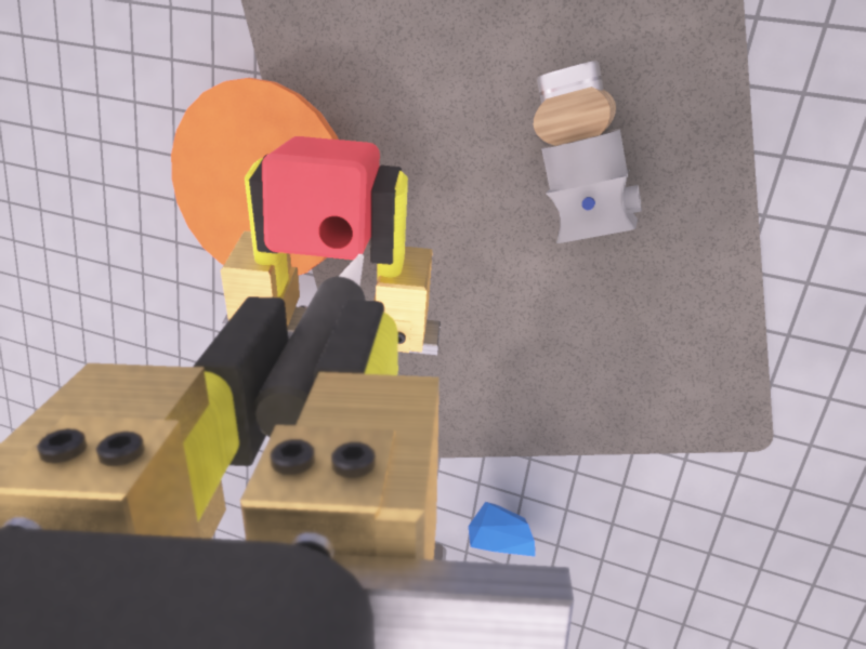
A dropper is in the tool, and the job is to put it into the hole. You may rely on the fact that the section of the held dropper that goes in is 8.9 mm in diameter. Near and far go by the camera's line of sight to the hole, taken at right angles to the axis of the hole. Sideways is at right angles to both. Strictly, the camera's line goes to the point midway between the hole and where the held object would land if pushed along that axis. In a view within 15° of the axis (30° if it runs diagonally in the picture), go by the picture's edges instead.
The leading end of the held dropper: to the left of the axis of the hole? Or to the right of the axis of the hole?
Right
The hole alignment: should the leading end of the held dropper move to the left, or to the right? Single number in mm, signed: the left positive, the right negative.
+10.9
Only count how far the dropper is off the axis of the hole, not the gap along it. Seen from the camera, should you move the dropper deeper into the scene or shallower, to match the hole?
Deeper
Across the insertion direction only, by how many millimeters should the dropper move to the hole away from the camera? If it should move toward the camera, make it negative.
+8.5 mm
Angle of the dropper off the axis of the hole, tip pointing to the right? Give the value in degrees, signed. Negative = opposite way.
0
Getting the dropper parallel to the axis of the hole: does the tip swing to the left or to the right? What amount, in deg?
0 degrees
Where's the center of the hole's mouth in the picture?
(335, 232)
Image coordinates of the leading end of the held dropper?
(360, 256)
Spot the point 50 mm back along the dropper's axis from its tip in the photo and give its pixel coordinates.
(327, 327)
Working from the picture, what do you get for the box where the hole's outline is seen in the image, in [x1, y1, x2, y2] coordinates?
[318, 215, 352, 249]
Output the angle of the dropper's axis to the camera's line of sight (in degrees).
22 degrees
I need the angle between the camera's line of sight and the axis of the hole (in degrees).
21 degrees
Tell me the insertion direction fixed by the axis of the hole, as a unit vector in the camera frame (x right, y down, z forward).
[0.06, -0.43, 0.90]
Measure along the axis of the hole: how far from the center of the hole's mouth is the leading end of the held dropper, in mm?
29.2 mm
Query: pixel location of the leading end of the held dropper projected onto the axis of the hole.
(317, 261)
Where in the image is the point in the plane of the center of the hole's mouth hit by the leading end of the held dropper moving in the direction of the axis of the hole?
(374, 228)
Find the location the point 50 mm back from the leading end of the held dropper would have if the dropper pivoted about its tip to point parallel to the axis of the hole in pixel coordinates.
(327, 326)
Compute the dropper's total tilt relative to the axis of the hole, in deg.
0 degrees
